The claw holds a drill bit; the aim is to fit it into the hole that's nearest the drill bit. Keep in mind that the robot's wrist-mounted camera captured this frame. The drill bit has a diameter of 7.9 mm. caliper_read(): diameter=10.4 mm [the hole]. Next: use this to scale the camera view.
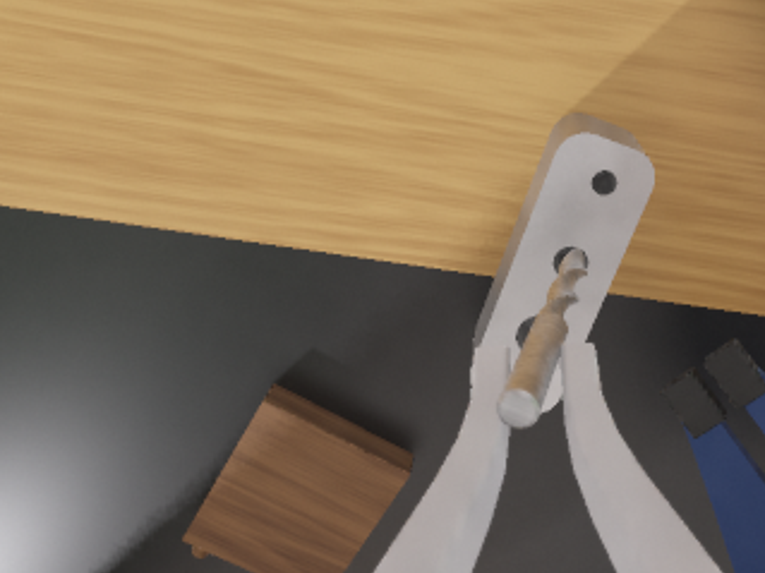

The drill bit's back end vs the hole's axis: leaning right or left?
Left
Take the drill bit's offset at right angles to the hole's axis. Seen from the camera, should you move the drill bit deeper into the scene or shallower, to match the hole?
Deeper
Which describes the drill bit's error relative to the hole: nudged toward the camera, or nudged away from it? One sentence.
It's nudged toward the camera.
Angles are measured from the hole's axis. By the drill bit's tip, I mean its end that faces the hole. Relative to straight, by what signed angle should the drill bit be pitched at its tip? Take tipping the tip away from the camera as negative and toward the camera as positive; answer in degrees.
+4°
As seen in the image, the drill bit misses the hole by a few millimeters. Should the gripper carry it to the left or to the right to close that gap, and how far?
To the left, 2.0 mm
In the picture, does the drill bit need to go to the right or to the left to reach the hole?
It needs to go to the left.
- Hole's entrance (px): (570, 262)
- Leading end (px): (577, 261)
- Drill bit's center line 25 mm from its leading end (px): (565, 292)
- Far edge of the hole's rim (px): (573, 279)
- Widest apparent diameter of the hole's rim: 35 px
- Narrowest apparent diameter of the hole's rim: 33 px
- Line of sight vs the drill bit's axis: 19 deg
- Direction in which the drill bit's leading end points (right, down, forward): [0.17, -0.34, 0.92]
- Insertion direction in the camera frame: [-0.02, -0.38, 0.92]
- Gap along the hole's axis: 14.6 mm
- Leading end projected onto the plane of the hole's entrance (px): (574, 243)
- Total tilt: 11 deg
